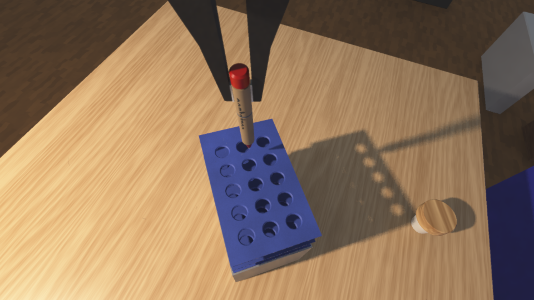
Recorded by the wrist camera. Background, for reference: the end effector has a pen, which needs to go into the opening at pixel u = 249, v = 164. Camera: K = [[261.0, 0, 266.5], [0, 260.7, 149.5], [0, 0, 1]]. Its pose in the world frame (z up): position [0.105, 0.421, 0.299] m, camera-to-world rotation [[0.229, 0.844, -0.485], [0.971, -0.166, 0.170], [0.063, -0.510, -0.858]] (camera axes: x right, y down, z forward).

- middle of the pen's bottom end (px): (249, 148)
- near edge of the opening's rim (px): (249, 170)
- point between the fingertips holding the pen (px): (243, 98)
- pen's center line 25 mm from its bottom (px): (247, 135)
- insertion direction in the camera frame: [-0.06, 0.51, 0.86]
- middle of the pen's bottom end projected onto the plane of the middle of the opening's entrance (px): (249, 156)
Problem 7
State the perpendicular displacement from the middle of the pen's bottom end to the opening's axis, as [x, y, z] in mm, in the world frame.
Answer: [7.5, -1.6, 0.0]
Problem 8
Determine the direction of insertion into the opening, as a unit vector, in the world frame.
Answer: [0.00, 0.00, -1.00]
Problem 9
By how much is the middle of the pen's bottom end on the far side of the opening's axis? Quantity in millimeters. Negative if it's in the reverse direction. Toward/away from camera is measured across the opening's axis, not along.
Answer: 7.7
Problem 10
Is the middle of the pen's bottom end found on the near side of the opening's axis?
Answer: no
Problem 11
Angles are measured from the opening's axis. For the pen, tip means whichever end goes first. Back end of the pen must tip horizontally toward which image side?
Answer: Right
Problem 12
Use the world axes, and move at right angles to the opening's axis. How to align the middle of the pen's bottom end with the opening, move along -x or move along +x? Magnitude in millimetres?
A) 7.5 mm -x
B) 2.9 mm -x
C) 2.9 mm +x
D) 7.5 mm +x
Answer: D
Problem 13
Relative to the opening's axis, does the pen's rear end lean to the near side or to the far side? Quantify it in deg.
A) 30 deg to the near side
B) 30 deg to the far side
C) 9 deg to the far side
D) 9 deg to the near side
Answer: D
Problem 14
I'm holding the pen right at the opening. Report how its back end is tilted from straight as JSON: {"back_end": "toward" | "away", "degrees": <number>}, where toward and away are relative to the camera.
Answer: {"back_end": "toward", "degrees": 9}
